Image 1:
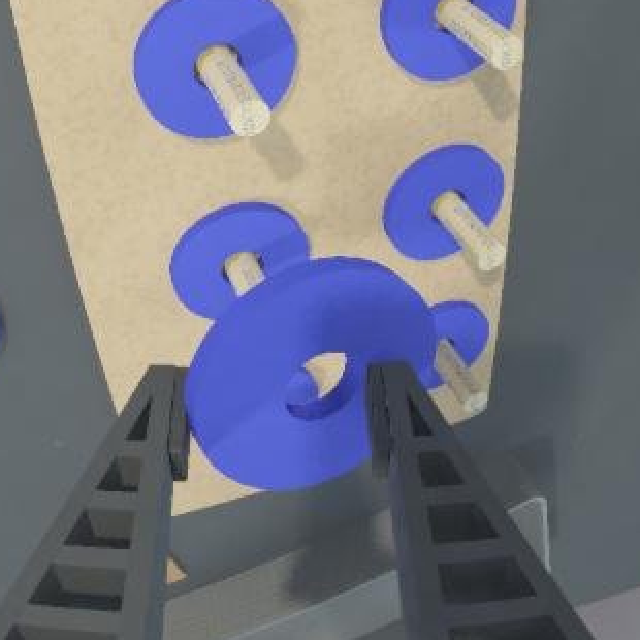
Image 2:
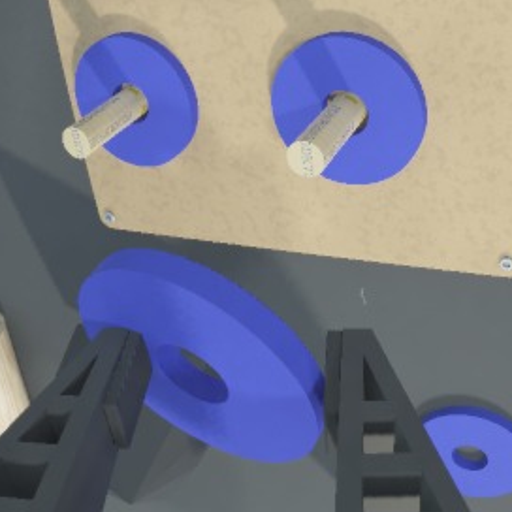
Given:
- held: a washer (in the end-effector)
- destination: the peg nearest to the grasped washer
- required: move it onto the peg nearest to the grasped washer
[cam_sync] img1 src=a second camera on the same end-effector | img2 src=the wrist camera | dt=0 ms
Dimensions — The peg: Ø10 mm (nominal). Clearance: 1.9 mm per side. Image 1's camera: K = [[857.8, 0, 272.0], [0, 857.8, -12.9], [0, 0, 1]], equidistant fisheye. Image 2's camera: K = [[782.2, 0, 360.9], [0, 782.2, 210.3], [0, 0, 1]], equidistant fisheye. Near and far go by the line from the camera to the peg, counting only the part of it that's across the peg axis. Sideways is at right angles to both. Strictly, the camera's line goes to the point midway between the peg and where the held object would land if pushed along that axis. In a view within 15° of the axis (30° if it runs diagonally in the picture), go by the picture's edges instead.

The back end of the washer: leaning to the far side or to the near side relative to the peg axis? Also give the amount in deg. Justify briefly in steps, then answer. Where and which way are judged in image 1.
If it were straight, the washer would be seen about 51° from end-on
It's seen about 44° from end-on
Its back end leans 51 - 44 = 7° to the near side, so its leading end points to the far side
=> 7° to the near side
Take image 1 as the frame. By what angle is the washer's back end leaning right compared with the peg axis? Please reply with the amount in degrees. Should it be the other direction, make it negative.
9
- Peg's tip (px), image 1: (250, 118)
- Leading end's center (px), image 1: (309, 371)
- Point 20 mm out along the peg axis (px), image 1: (278, 162)
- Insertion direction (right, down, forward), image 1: [-0.32, -0.35, 0.88]
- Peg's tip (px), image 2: (305, 159)
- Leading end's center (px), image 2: (207, 352)
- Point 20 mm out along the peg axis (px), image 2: (271, 198)
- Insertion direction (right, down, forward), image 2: [0.32, -0.49, 0.81]
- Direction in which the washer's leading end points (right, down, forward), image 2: [0.41, -0.62, 0.67]
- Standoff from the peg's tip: 76.0 mm
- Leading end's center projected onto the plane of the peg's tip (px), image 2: (358, 148)
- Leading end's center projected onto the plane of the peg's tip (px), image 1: (195, 146)
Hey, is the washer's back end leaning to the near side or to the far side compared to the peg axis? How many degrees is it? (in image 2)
12° to the far side
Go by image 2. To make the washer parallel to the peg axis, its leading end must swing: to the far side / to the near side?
Far side
